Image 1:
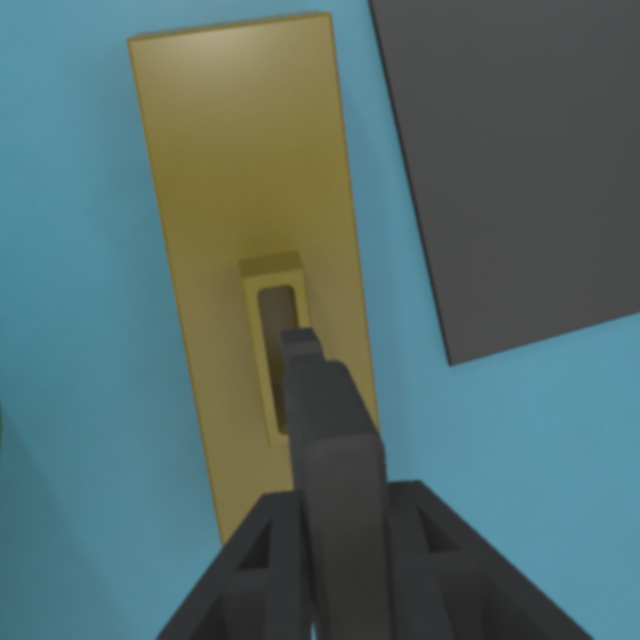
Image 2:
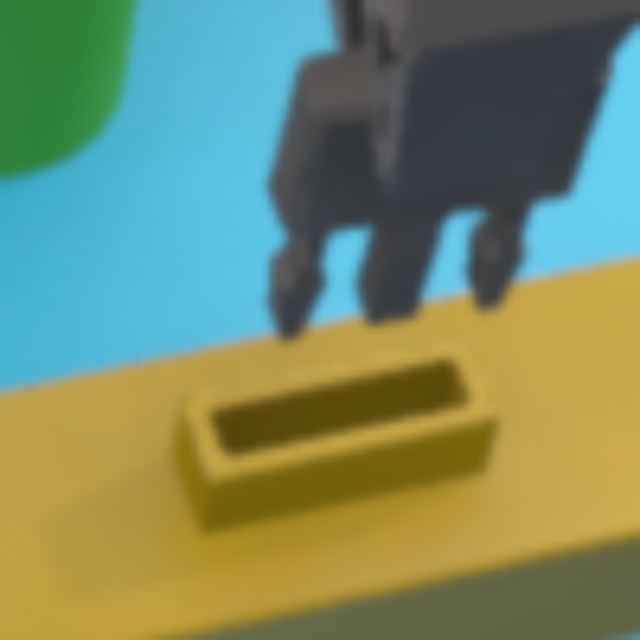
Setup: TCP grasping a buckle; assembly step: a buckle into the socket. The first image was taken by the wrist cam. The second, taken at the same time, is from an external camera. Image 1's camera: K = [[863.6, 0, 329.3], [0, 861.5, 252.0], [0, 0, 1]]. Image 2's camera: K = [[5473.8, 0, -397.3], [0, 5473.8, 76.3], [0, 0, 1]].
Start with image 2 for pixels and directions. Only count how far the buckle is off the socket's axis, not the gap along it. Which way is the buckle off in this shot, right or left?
It's off to the right.

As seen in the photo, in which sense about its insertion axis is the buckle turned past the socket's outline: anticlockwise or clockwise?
clockwise

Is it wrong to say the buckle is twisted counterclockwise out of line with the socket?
Yes

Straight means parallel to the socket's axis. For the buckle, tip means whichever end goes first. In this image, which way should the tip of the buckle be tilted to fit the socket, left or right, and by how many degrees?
Right, 2.6 degrees
